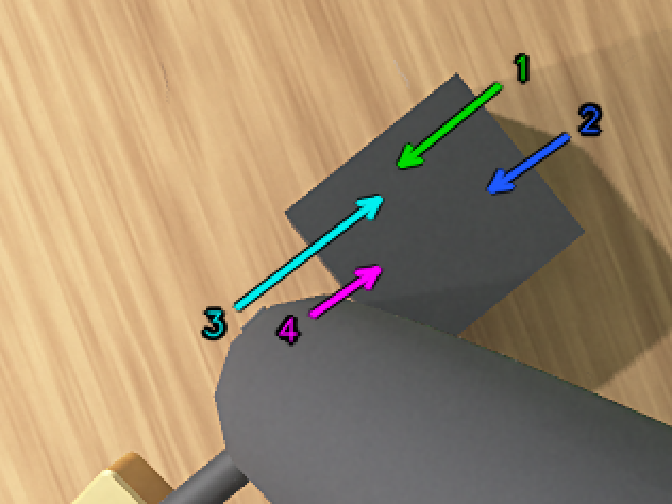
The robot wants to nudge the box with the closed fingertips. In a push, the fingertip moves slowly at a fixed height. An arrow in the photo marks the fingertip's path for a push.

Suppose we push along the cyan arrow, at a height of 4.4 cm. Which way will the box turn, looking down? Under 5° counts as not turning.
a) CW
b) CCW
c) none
a
